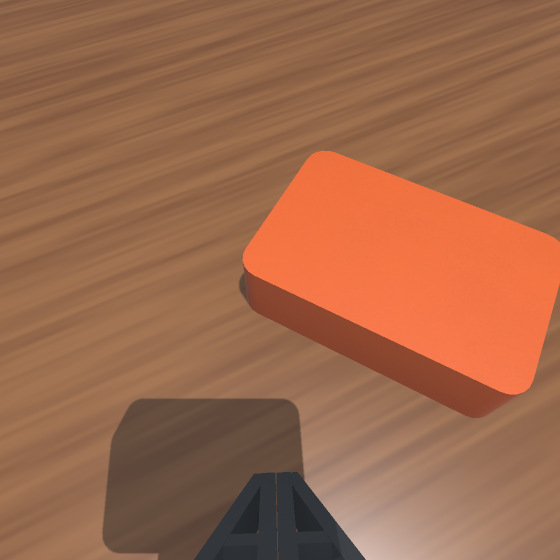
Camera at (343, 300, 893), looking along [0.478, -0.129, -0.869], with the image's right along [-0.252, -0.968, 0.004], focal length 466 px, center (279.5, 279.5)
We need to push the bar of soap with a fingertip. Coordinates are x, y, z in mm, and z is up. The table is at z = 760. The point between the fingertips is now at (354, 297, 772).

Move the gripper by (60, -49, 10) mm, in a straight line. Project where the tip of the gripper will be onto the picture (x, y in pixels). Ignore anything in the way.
(387, 223)

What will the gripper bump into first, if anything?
The bar of soap
